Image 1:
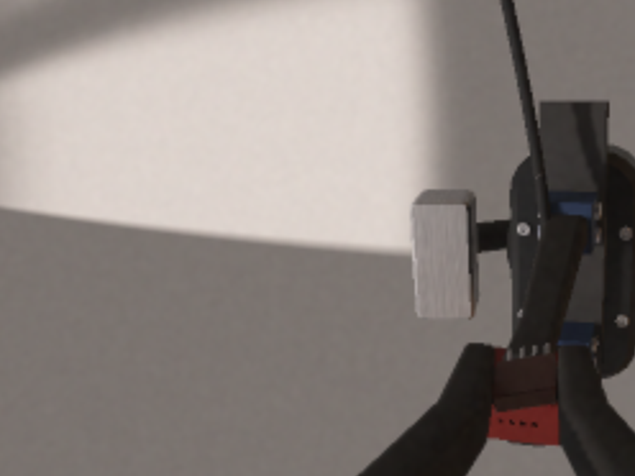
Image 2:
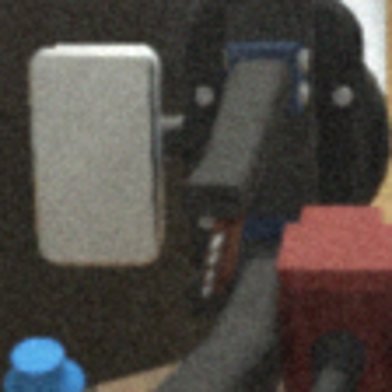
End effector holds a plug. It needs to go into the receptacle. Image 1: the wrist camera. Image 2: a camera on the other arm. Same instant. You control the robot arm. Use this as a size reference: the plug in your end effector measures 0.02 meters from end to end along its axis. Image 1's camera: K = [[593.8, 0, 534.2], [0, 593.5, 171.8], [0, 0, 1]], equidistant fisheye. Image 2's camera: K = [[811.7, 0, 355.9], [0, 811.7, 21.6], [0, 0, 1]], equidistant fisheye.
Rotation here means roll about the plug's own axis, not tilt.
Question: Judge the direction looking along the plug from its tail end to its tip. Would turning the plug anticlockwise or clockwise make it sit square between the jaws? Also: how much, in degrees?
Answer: 12° clockwise
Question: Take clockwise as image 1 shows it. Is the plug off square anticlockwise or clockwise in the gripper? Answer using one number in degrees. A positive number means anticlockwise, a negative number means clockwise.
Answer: +12
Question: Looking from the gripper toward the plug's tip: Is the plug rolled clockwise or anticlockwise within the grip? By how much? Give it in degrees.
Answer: 12° anticlockwise
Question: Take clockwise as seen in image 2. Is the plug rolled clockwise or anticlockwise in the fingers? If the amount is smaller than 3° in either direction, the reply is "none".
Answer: Clockwise
